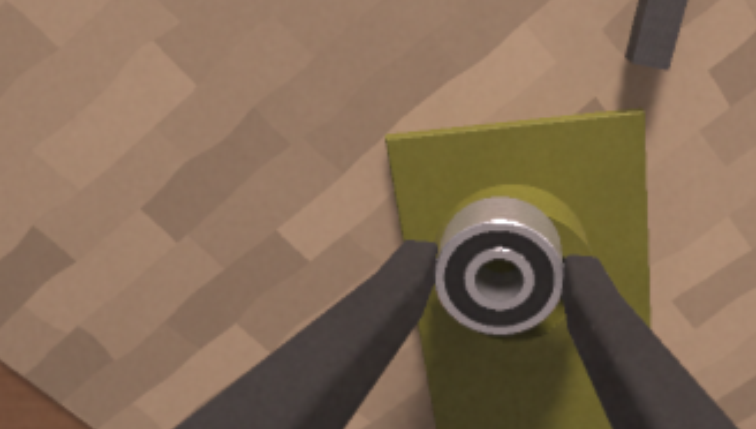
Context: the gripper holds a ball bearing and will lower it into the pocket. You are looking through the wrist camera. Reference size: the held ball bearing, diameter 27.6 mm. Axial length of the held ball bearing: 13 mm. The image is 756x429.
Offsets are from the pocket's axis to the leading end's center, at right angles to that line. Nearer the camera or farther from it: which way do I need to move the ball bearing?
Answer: Farther from it.
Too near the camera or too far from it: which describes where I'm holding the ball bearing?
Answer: Too near the camera.
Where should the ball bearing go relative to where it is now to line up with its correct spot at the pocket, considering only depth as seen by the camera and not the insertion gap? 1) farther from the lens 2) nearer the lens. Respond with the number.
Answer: 1
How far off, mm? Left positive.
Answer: 2 mm
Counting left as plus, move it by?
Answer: -2 mm
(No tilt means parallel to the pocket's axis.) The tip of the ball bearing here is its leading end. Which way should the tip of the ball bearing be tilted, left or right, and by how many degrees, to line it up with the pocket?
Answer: Left, 4 degrees
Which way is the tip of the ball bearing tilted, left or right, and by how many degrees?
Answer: Right, 4 degrees
